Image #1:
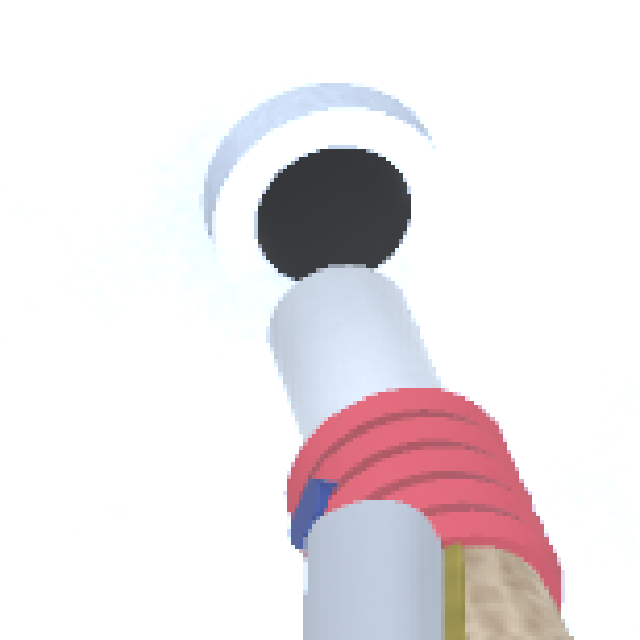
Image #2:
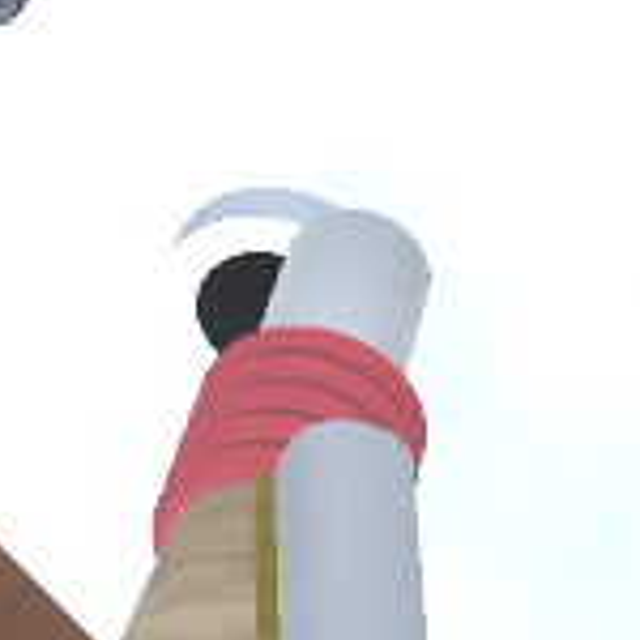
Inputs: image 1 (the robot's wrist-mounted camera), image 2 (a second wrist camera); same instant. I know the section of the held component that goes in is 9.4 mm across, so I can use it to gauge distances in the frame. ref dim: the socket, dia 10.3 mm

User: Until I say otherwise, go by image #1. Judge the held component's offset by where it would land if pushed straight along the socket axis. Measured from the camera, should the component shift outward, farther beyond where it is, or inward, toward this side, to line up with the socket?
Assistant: Inward

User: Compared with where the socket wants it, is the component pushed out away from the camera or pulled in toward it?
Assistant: Pushed out
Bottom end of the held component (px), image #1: (337, 321)
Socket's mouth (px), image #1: (334, 216)
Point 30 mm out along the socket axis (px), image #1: (459, 485)
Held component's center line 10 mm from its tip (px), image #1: (372, 412)
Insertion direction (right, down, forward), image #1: [-0.26, -0.49, 0.83]
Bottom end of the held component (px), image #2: (358, 268)
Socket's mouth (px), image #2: (271, 317)
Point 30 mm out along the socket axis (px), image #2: (144, 617)
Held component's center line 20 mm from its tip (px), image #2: (301, 454)
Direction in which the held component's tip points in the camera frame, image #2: [0.20, -0.50, 0.84]
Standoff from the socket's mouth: 0.4 mm
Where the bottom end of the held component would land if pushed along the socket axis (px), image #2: (360, 265)
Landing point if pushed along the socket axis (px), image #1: (336, 318)
